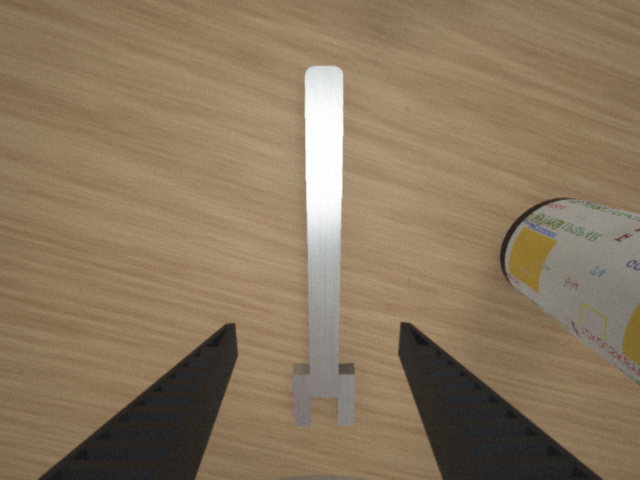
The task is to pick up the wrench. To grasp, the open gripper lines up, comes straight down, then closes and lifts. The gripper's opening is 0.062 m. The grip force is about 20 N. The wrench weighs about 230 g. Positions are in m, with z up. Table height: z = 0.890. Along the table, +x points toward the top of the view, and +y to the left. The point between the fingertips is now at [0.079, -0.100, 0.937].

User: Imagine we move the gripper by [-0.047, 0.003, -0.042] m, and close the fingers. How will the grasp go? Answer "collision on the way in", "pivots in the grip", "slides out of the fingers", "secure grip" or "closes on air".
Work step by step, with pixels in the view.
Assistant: Open fingertips: [256, 368] and [369, 367]
Their height above the table: 0.005 m
Way in: clear.
The fingers overlap it by 0.004 m from their tips.
Width at the pads: 0.033 m
Once gripped, the pads press on it head-on.
Weight: about 230 g
Center of mass: [323, 289], 0.049 m horizontally from the middle of where it's gripped
The pads can hold that.
Answer: secure grip

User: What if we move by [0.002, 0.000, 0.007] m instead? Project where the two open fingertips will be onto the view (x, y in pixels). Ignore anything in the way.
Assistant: [232, 346] and [404, 345]

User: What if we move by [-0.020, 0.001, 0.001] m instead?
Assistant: [237, 384] and [393, 382]
